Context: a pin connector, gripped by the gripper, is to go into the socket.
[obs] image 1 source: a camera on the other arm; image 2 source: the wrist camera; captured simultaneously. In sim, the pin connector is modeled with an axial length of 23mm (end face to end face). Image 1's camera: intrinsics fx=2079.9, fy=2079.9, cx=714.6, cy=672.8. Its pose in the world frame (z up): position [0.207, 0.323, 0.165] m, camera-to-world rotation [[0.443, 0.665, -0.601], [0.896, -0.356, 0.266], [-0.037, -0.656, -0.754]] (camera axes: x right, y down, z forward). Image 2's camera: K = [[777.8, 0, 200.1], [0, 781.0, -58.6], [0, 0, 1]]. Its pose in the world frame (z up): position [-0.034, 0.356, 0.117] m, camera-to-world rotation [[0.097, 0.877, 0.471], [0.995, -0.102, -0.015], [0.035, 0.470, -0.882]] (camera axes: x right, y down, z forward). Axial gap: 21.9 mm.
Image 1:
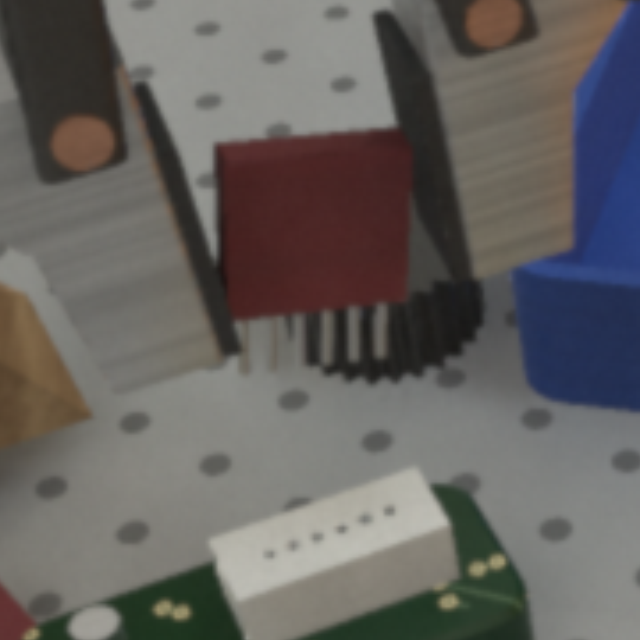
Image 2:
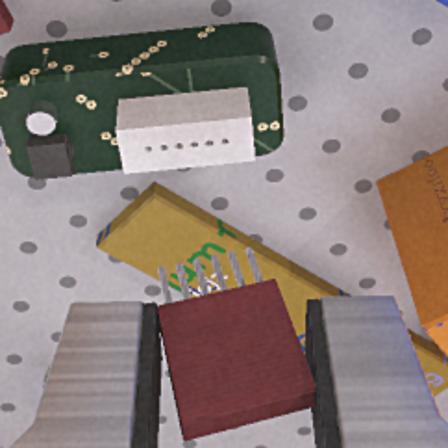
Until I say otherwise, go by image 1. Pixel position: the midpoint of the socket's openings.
(329, 532)
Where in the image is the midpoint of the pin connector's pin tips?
(313, 363)
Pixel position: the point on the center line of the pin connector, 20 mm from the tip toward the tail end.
(314, 172)
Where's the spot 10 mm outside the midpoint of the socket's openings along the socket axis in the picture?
(310, 458)
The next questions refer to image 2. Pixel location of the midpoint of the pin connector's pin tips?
(205, 259)
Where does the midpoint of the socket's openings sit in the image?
(186, 146)
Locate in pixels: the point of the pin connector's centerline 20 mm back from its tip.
(244, 393)
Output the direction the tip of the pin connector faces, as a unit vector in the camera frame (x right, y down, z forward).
[-0.23, -0.44, 0.87]
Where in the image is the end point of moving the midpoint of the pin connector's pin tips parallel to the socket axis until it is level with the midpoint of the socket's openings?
(200, 150)
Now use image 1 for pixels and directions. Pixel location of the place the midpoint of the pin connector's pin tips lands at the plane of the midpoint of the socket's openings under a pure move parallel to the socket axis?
(353, 532)
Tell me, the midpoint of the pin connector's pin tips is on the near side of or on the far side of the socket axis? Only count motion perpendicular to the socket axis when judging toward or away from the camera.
near side
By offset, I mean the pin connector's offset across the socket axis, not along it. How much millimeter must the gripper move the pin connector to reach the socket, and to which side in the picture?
2 mm to the left
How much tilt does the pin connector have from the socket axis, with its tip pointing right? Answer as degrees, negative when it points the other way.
-11.0
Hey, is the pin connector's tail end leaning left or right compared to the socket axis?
right
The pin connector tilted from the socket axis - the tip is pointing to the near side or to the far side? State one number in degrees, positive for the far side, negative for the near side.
-1.9
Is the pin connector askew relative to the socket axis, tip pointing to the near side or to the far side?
near side
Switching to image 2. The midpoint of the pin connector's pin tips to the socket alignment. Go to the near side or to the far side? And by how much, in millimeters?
near side, 1 mm
